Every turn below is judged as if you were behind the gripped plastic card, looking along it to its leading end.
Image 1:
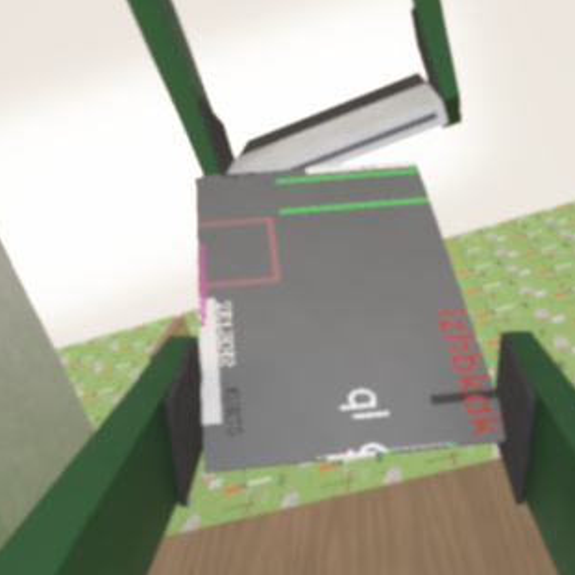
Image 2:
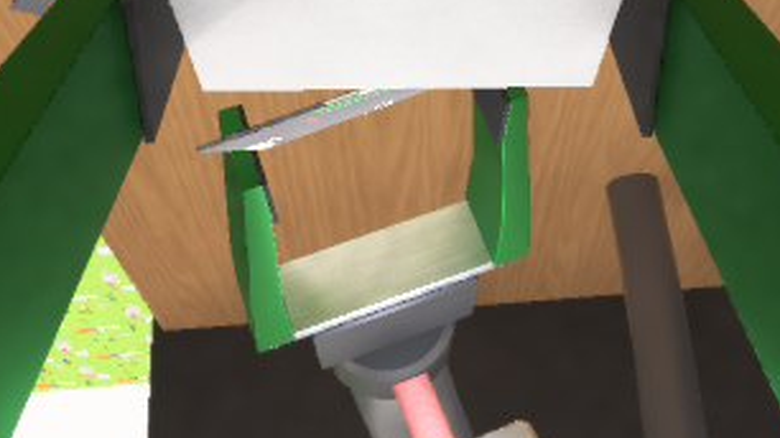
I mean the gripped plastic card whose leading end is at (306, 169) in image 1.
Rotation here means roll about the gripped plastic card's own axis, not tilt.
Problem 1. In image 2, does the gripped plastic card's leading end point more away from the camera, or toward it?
toward
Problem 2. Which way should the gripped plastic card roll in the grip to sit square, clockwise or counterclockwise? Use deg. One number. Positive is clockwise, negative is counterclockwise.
-2
